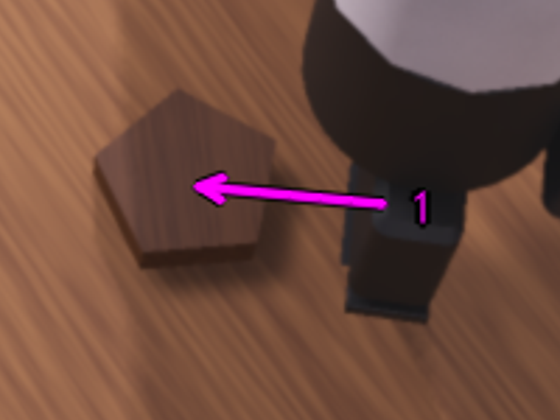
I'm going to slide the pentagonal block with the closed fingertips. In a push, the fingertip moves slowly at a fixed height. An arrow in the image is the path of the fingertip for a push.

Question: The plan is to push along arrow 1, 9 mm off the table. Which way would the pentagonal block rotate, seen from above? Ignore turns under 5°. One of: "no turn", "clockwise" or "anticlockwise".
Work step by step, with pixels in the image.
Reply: The push goes from (382, 204) to (199, 186).
In the image, it goes mostly left.
The center of mass is at (187, 184).
The push's line passes through the center of mass.
Pushing left, through the center of mass, slides it with almost no turn.
Answer: no turn
